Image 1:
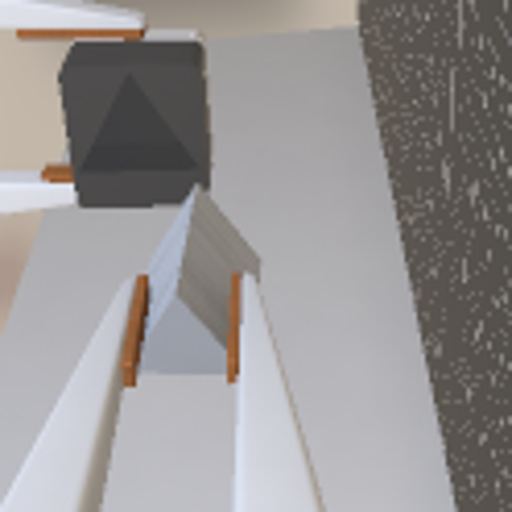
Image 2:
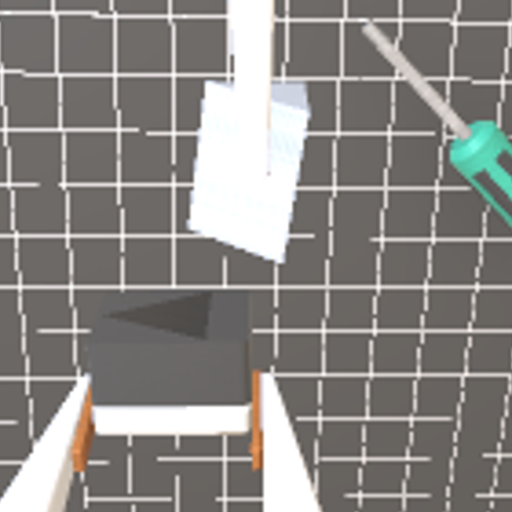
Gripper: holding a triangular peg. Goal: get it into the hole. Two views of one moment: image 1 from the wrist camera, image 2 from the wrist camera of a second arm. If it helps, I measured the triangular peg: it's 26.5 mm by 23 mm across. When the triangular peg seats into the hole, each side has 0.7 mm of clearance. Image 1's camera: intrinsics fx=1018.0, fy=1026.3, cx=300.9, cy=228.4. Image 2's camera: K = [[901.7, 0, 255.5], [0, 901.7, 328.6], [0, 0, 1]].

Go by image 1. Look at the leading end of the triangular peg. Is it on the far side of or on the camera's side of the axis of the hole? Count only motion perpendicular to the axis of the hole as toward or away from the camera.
Far side
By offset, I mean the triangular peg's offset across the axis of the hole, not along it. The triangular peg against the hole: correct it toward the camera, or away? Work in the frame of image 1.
toward the camera
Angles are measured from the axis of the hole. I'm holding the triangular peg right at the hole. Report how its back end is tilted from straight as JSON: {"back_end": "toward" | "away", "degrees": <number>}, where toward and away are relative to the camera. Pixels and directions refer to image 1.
{"back_end": "away", "degrees": 10}
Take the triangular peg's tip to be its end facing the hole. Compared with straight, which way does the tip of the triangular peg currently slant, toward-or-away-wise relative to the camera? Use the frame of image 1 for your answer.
Toward the camera
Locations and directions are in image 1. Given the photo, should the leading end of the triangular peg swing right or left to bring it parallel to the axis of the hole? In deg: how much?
2 deg left
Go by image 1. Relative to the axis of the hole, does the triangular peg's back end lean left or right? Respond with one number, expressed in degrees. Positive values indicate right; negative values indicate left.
-2
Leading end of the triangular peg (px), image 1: (203, 234)
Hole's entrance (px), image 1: (136, 139)
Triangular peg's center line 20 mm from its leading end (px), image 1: (192, 294)
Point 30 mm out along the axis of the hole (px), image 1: (120, 201)
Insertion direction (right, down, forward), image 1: [-0.03, -0.51, 0.86]
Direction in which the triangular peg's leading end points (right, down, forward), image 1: [0.04, -0.64, 0.77]
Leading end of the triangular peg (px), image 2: (250, 237)
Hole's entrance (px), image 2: (173, 314)
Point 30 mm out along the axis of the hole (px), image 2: (166, 190)
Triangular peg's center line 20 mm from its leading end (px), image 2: (262, 158)
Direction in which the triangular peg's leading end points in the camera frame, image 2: [-0.15, 0.87, 0.47]
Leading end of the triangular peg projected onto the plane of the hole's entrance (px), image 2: (251, 289)
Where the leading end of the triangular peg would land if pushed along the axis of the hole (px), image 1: (206, 205)
